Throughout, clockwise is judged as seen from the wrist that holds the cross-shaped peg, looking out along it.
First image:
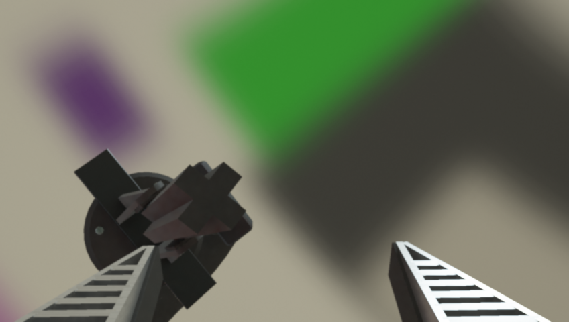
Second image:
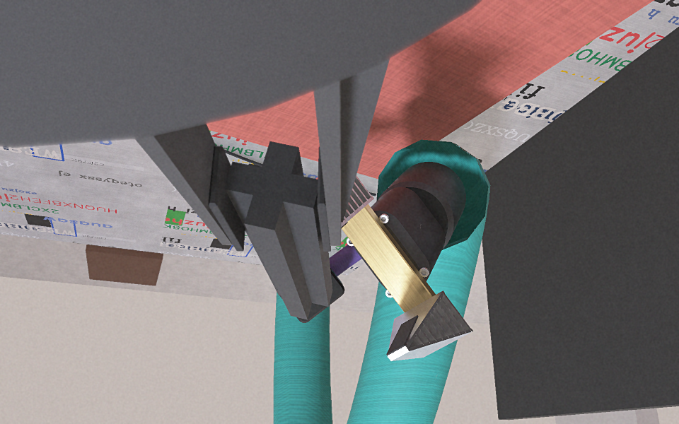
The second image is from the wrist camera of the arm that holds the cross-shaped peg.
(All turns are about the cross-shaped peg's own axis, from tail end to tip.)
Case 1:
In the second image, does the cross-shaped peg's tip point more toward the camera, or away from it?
Away
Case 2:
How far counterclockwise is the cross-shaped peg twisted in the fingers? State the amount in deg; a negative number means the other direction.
-13
